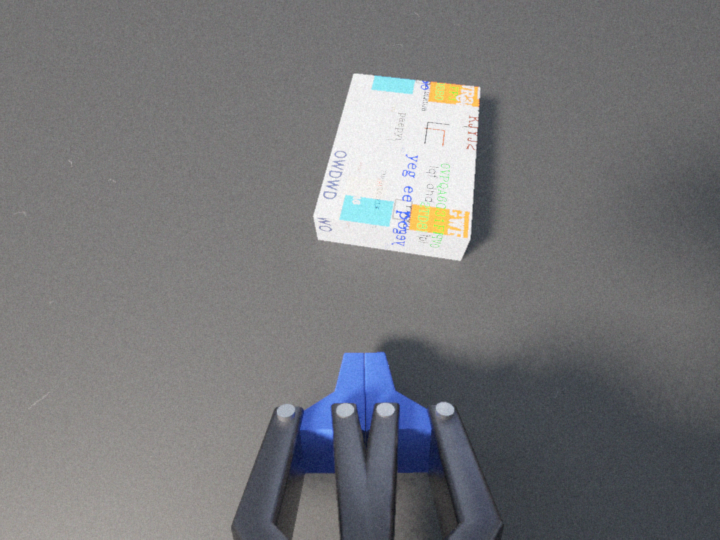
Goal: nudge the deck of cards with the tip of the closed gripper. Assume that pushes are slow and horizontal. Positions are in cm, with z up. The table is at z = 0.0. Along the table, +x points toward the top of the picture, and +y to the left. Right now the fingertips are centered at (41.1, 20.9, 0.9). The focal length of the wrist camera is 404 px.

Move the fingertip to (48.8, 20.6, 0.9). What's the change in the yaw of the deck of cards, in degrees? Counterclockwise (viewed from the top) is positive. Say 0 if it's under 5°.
-8

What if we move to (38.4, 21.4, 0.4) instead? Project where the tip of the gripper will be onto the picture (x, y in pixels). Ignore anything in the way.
(348, 465)

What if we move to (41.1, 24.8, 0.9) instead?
(246, 373)

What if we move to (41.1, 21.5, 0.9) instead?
(344, 372)

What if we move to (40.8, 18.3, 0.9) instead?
(444, 380)

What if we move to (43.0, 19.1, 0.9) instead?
(415, 318)

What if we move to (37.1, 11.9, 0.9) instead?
(685, 516)
